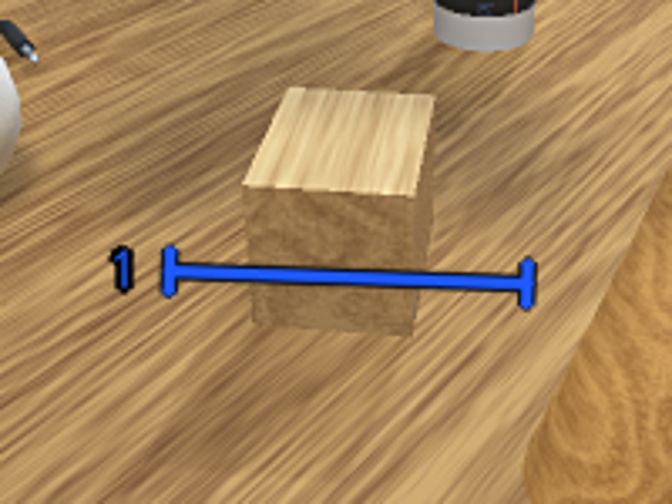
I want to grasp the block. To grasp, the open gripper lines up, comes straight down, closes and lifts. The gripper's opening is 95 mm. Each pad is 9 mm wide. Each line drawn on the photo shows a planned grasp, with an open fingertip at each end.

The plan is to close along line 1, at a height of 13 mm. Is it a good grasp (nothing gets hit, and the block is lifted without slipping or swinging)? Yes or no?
Yes
